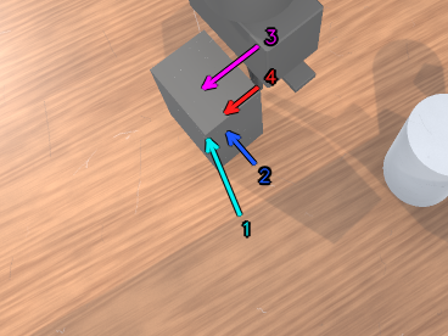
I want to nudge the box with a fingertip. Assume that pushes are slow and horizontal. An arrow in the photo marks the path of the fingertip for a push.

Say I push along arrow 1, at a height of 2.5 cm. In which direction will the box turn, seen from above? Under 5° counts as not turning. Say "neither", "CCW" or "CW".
CW
